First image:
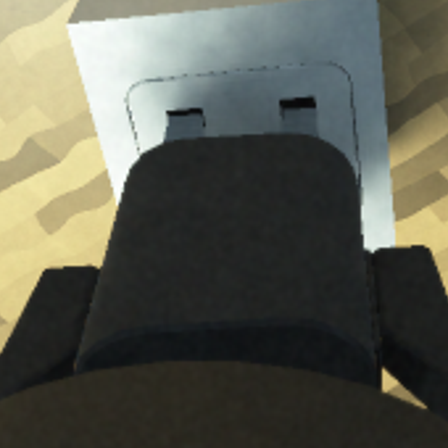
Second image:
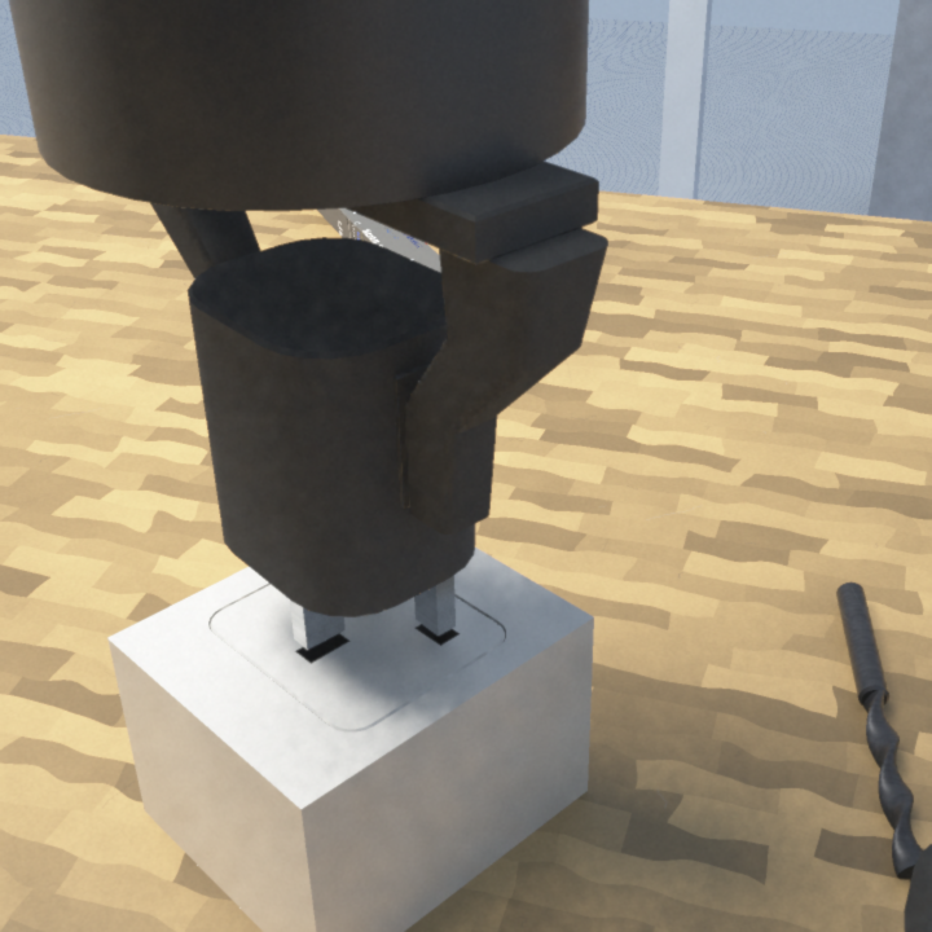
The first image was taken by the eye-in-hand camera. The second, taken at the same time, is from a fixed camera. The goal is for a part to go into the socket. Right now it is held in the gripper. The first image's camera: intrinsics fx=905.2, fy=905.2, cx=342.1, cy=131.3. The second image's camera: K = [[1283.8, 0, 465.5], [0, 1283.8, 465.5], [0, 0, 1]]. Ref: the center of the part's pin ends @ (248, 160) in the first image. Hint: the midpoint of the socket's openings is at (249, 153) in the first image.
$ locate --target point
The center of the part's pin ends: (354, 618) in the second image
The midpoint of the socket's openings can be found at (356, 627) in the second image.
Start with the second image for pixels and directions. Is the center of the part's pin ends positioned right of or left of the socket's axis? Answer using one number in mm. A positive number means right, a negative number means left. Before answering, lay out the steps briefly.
Leading end at (354, 618), socket at (356, 627)
Gap along the axis ≈ 2.0 mm
Pushed straight in, it lands at (355, 627)
Its miss has a component of 0.6 px left
Scale that way ≈ 5.65 px/mm
Offset = 0.6 / 5.65 = 0.1 mm
Answer: -0.1
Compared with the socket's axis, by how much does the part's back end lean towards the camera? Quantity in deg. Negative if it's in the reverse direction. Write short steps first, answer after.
If it were straight, the part would be seen about 52° from end-on
It's seen about 52° from end-on
Its back end leans 52 - 52 = 0°
Answer: 0
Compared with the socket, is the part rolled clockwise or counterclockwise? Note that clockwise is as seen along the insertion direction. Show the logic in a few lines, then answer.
Across its leading end, its midline runs from (300, 646) to (405, 592)
Matched to the socket, that would run from (302, 648) to (403, 590)
So it's rolled about 3° clockwise
Answer: clockwise
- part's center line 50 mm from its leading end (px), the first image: (234, 346)
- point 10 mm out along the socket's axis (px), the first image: (246, 183)
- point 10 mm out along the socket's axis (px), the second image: (352, 581)
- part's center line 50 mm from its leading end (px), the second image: (333, 366)
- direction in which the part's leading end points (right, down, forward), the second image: [0.02, 0.85, 0.52]
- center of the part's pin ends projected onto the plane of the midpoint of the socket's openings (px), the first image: (249, 154)
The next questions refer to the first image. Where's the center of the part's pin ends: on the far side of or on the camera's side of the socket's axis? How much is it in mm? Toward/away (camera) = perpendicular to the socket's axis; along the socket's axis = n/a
far side, 0.1 mm
